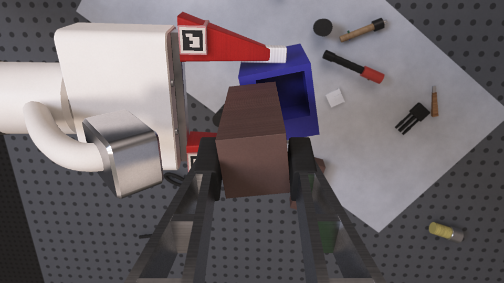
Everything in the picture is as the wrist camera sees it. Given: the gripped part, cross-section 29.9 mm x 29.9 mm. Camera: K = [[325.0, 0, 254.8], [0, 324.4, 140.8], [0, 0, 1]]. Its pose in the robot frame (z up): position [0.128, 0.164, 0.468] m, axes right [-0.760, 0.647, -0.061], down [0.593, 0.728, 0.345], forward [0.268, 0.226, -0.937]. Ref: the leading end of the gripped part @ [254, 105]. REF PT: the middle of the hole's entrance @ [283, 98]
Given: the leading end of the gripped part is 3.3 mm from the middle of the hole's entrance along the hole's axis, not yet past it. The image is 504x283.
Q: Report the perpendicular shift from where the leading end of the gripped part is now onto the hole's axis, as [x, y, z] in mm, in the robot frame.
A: [-17.3, 9.4, -0.4]

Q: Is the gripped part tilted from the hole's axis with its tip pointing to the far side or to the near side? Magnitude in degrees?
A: 3 deg to the far side

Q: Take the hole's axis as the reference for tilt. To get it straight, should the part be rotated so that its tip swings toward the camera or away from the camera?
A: Toward the camera

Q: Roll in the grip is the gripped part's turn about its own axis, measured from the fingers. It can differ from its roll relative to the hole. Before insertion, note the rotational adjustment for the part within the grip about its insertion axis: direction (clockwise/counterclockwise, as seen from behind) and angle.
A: Clockwise, 6°

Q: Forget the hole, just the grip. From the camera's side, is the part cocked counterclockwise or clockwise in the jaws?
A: counterclockwise

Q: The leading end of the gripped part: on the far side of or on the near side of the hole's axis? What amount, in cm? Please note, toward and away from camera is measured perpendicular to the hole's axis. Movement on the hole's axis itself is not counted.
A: 0.24 cm to the far side

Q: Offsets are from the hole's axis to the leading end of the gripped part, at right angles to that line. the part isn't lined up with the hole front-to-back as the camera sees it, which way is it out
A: back, away from the camera

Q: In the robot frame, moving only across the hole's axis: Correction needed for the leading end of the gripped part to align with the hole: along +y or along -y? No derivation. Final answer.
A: +y

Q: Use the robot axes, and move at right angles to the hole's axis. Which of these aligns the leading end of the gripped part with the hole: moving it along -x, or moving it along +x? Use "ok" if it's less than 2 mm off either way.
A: -x

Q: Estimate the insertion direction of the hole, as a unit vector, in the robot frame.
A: [-0.05, -0.14, -0.99]

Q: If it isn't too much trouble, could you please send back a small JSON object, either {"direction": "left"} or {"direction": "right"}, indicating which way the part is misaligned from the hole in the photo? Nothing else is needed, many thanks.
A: {"direction": "left"}

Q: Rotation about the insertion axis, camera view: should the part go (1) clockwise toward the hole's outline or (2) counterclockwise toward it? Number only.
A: 2

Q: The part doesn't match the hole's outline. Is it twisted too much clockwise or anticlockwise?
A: clockwise
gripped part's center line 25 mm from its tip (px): [254, 120]
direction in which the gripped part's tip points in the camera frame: [0.00, -0.43, 0.90]
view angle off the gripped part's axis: 20 deg
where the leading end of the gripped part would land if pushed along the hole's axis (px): [254, 104]
